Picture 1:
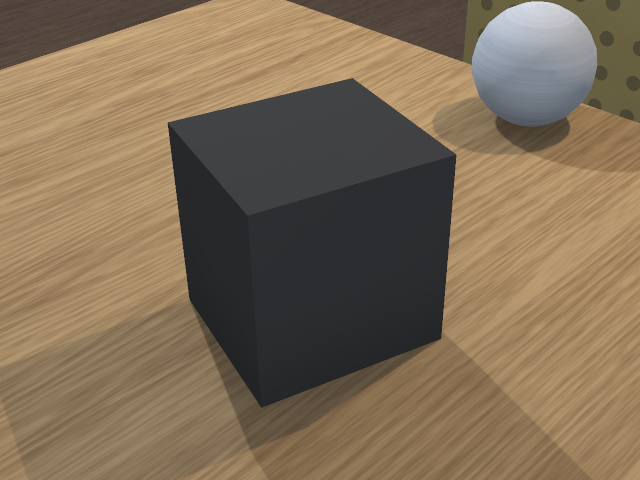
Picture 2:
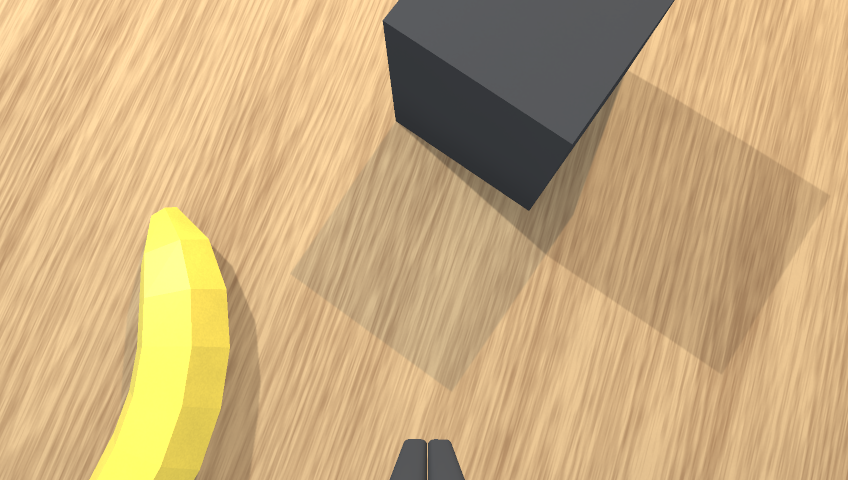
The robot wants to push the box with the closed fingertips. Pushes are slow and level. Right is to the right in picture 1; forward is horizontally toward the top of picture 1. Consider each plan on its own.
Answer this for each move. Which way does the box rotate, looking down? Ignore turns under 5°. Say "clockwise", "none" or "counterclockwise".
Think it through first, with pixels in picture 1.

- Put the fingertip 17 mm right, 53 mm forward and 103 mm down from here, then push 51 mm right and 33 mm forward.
Center of mass: (309, 234)
Path: (88, 375) to (250, 309)
The line of the push goes through the center of mass.
That leaves almost no lever to turn it.
Answer: none

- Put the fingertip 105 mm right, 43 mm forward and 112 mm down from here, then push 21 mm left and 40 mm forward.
Center of mass: (309, 234)
Path: (360, 413) to (296, 333)
Looking along the push, its line passes 12 mm left of the center of mass.
Pushing on the left turns it clockwise.
Answer: clockwise

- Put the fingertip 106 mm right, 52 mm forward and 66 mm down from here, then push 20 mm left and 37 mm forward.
Center of mass: (309, 234)
Path: (366, 282) to (303, 215)
Looking along the push, its line passes 6 mm left of the center of mass.
Pushing on the left turns it clockwise.
Answer: clockwise
